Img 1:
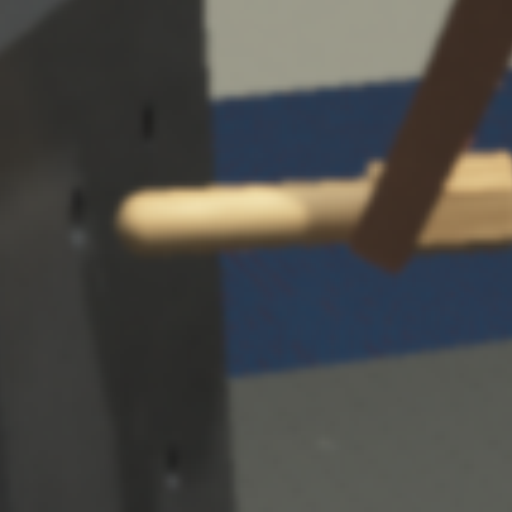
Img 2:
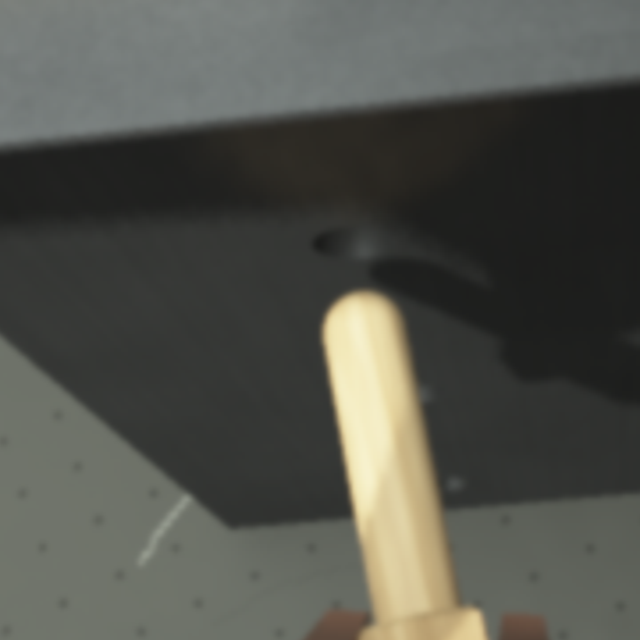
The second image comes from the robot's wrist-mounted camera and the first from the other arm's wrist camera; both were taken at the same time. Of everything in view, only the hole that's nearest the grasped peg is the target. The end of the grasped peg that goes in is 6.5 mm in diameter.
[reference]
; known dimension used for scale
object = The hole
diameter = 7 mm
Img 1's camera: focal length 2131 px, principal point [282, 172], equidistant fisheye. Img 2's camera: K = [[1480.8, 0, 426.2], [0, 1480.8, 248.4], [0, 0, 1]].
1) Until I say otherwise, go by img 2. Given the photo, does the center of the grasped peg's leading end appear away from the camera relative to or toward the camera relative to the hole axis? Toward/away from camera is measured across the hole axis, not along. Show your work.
Img 2: tip at [358, 296], hole at [354, 242]
Img 1: tip at [118, 227], hole at [77, 219]
Let g be the gap along the axis, d the offset away from img 2's camera, and s the offset to the right in img 2
s ≈ 0.1 mm
In img 2 it looks 4.3 mm out along the axis: 0.93 g + 0.38 d = 4.3
In img 1 it looks 0.9 mm across the axis (down is positive): 0.99 d - 0.13 s = 0.9
Solving: g = 4.2 mm, d = 0.9 mm
So: away
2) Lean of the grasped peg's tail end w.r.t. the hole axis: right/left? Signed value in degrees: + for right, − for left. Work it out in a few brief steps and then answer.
Tip at [358, 296]
20 mm back along its center line: [404, 537]
If it were straight, that would be at [371, 542]
The difference has a component of 33.1 px right
At about 13.18 px/mm, that's 33.1 / 13.18 = 2.5 mm
Its tail end leans asin(2.5 / 20) = 7° that way, so its tip points left
So: +7
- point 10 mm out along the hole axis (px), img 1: [171, 217]
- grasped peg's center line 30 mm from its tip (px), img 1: [404, 208]
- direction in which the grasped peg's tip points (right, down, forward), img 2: [-0.19, -0.90, 0.39]
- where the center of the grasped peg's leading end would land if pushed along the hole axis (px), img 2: [355, 246]
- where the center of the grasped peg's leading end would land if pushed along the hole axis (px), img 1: [77, 227]
